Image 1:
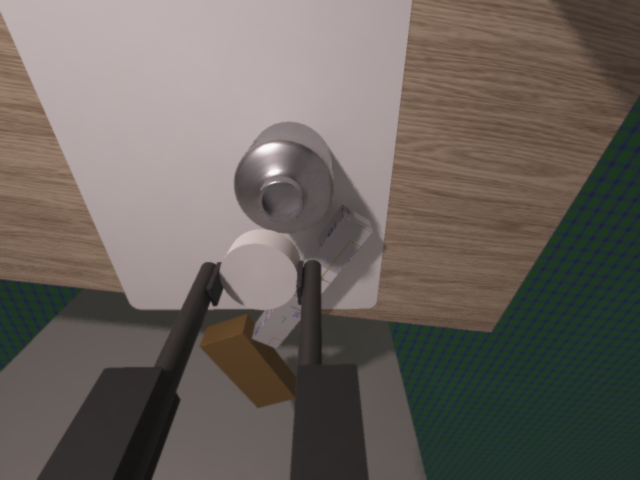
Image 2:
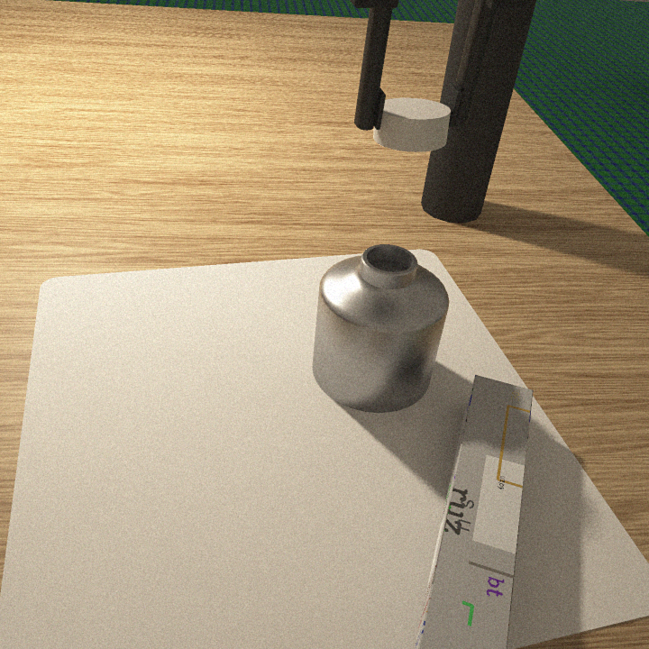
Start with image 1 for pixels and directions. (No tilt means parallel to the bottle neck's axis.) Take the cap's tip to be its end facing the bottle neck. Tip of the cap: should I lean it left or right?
Left.

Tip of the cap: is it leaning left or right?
Right.

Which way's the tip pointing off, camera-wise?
Away from the camera.

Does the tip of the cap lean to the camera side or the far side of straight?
It leans to the far side, by 5°.
